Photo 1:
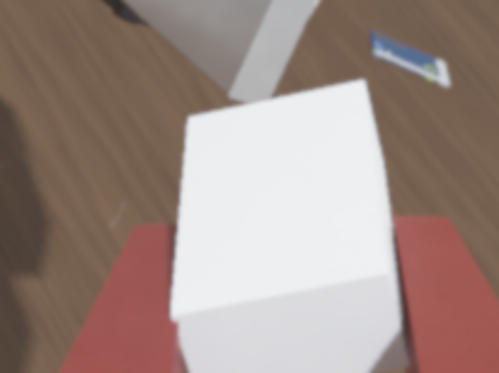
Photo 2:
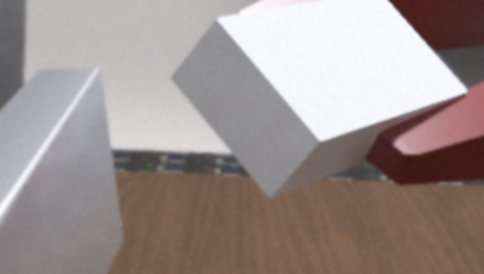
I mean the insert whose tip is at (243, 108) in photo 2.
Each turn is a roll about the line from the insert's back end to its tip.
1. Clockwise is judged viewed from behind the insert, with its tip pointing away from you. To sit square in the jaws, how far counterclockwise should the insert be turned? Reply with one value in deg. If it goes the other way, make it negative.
-12
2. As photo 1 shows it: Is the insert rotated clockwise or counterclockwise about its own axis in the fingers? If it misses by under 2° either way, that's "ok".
Counterclockwise
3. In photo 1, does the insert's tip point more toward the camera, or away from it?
Away
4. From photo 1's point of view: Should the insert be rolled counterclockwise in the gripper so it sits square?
No
